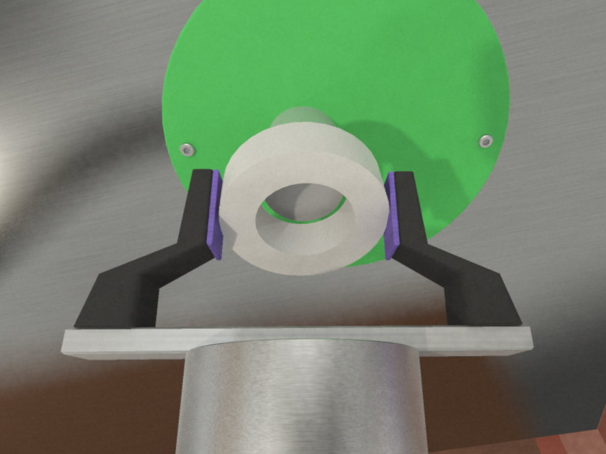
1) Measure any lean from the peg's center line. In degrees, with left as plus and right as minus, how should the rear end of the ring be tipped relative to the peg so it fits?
+3°
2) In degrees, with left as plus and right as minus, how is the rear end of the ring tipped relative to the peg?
-3°
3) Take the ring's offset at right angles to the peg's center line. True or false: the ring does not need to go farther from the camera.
False
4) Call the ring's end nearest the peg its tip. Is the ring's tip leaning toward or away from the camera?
It's leaning toward the camera.
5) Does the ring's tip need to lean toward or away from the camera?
It needs to lean away from the camera.
